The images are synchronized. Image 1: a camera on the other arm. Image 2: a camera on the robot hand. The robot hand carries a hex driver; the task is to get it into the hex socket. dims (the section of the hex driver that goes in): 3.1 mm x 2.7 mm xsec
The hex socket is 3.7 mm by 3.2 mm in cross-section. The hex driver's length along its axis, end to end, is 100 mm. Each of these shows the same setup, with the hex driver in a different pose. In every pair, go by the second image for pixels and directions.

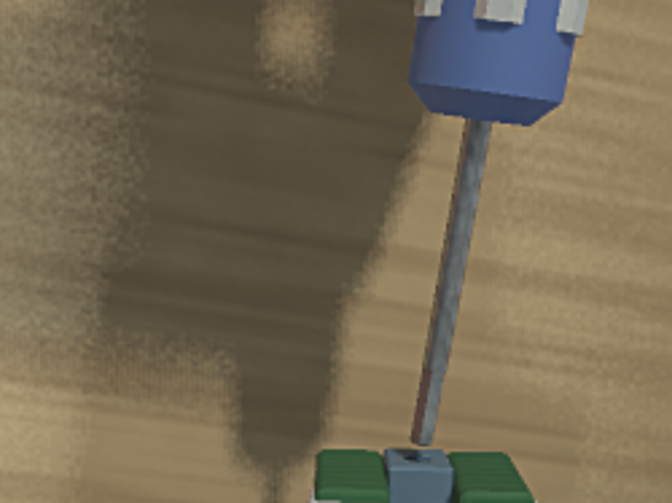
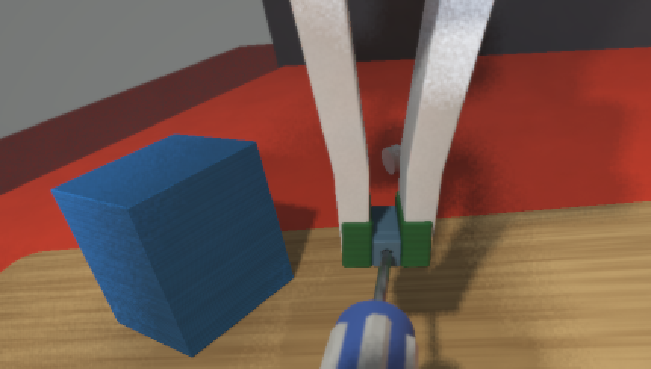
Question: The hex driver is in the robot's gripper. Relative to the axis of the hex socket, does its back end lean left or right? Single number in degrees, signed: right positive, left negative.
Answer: -6

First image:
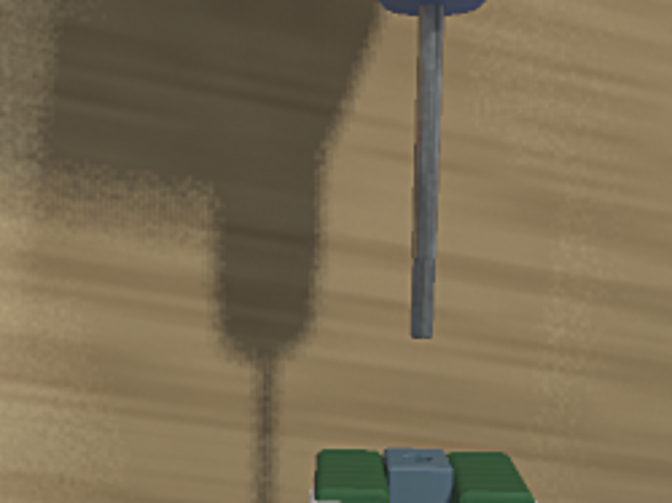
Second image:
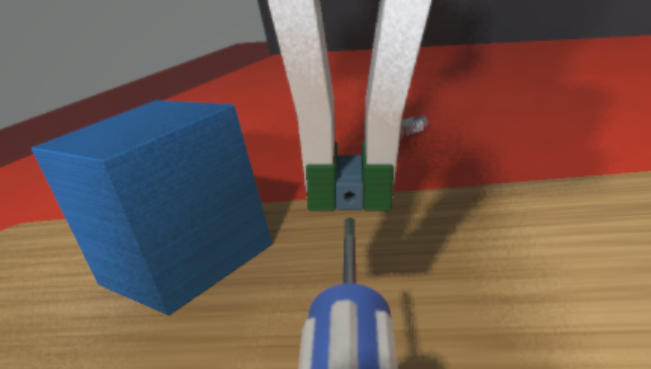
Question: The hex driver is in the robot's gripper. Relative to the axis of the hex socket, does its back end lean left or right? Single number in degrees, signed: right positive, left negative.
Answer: 0

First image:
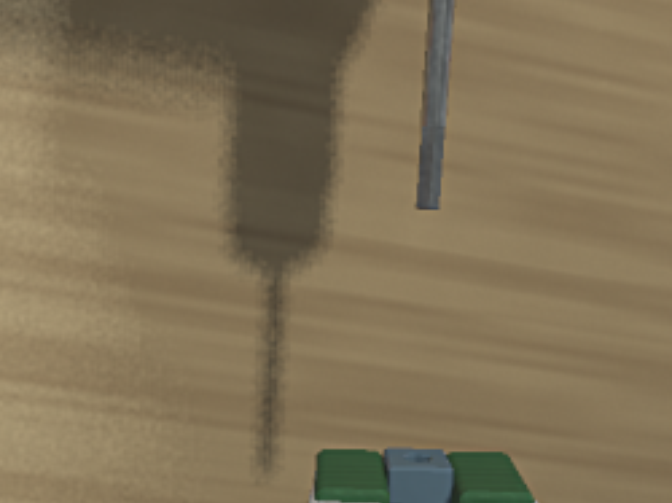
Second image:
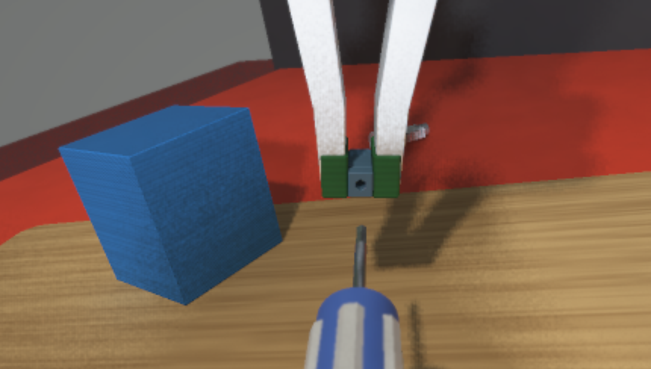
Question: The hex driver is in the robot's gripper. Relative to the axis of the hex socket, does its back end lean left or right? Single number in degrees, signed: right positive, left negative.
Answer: -2

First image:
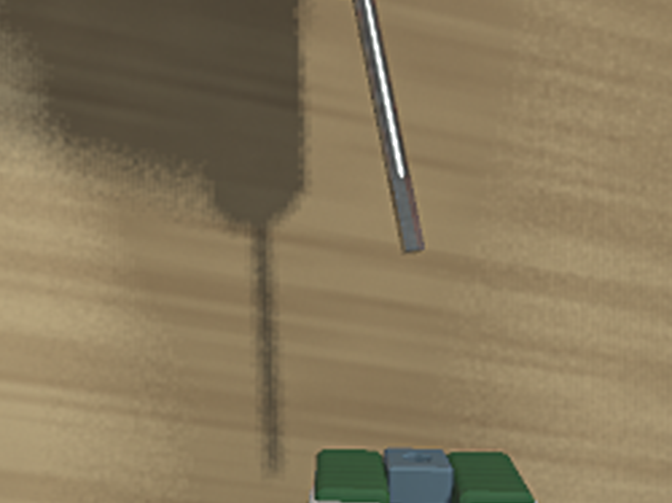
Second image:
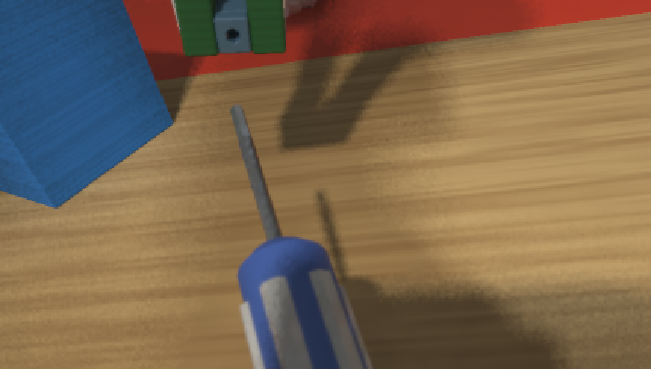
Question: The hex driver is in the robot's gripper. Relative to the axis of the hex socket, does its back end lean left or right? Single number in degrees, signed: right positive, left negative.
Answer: 14
